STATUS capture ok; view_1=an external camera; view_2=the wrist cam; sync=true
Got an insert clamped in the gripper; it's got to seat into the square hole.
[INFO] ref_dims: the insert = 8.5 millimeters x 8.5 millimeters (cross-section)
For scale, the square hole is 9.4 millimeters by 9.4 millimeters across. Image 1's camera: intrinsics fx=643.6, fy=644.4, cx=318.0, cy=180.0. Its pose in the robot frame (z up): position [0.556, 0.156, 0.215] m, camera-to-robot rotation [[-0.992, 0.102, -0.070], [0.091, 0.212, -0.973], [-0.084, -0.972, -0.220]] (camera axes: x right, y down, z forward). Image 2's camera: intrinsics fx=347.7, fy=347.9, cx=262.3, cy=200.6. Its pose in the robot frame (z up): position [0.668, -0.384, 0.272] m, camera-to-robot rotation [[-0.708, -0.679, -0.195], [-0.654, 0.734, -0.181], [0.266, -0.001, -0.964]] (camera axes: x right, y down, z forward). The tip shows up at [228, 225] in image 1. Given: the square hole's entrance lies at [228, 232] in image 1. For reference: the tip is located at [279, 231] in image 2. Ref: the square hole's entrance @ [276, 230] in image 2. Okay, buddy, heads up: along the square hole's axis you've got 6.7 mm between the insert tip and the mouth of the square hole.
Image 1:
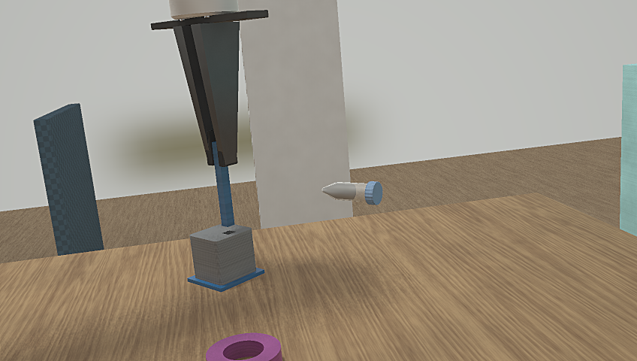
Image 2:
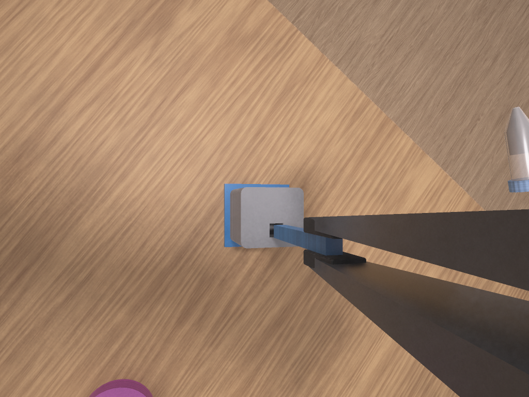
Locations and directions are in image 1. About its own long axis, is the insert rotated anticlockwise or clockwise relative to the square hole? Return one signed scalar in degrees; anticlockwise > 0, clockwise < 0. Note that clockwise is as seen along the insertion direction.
0
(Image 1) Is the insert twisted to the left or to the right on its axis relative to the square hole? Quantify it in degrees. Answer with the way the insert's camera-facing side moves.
0°
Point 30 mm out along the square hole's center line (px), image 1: [225, 200]
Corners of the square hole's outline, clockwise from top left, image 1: [221, 233], [229, 230], [236, 231], [228, 234]
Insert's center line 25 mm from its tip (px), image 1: [225, 198]
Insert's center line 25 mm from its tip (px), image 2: [293, 234]
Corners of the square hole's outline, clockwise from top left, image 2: [269, 223], [282, 223], [282, 237], [269, 237]
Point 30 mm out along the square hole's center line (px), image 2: [291, 234]
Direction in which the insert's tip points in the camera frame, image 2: [-0.27, 0.00, 0.96]
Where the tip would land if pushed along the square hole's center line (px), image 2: [276, 230]
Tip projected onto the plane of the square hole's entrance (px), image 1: [229, 232]
